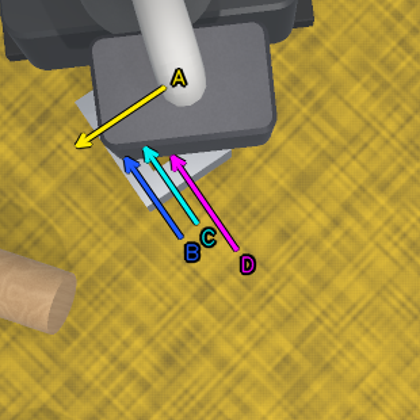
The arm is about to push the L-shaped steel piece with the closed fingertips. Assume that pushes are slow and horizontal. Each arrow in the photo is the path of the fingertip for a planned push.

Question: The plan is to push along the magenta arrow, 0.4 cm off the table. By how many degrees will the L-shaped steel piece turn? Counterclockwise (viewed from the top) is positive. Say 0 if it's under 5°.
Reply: 8

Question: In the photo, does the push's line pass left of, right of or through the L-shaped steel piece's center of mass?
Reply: Right of it

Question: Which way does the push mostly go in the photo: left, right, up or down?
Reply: up
